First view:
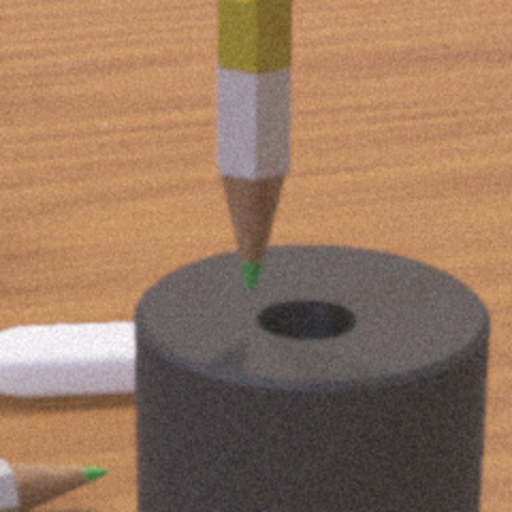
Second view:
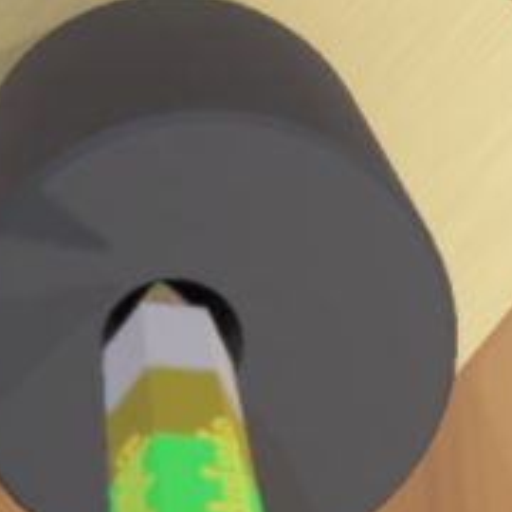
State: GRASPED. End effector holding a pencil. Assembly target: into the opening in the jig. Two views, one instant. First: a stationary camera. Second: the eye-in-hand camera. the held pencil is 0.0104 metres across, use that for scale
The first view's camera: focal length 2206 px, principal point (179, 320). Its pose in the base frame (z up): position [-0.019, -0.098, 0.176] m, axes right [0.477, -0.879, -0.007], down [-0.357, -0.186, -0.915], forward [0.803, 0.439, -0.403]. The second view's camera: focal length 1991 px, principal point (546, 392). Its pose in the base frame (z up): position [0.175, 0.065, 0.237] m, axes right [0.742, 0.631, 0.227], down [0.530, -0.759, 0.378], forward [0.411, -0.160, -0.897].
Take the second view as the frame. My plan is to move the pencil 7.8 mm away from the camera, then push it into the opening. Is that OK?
Yes. It's already straight, so go ahead.
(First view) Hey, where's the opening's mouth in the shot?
(306, 319)
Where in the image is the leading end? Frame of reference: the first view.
(251, 288)
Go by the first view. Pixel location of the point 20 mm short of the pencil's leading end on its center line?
(253, 144)
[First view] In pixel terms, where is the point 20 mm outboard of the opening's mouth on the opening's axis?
(309, 177)
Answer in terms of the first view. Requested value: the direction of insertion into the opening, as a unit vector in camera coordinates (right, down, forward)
[0.01, 0.92, 0.40]
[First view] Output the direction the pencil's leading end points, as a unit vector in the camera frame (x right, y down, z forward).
[0.00, 0.91, 0.41]
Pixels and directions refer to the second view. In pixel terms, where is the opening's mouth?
(172, 345)
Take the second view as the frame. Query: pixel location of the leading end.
(159, 288)
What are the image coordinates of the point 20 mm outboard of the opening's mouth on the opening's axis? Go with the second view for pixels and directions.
(186, 428)
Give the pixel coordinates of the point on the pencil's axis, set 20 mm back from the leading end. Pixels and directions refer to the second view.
(169, 369)
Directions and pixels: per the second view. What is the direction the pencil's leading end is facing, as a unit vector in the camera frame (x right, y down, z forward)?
[-0.22, -0.38, 0.90]
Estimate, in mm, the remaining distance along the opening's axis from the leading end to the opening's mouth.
5.6 mm
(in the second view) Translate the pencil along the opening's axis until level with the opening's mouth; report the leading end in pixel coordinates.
(155, 268)
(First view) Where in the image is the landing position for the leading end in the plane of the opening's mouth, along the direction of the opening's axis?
(251, 327)
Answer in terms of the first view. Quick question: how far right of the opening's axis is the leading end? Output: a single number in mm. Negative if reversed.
-7.3
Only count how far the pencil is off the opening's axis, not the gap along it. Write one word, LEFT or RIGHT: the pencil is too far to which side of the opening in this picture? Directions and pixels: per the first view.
LEFT
